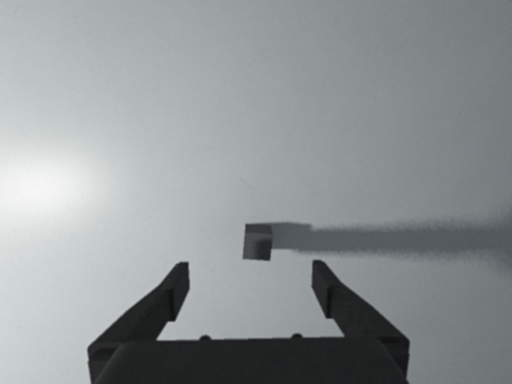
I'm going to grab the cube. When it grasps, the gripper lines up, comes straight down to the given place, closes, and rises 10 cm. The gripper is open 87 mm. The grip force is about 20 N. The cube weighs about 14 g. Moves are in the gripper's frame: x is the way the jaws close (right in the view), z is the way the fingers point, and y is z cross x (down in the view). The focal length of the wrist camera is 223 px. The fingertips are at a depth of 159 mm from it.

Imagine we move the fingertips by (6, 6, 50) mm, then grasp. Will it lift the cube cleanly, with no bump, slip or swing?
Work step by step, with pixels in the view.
Open fingertips: (211, 252) and (303, 251)
Their height above the table: 11 mm
Way in: clear.
The fingers overlap it by 14 mm from their tips.
Width at the pads: 25 mm
Once gripped, the pads press on it head-on.
Weight: about 14 g
Center of mass: (257, 241), 9 mm horizontally from the middle of where it's gripped
The pads can hold that.
Answer: Yes.

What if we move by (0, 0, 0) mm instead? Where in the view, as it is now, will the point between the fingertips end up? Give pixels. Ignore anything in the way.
(250, 274)

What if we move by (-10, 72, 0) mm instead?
(238, 360)

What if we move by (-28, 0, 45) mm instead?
(220, 248)
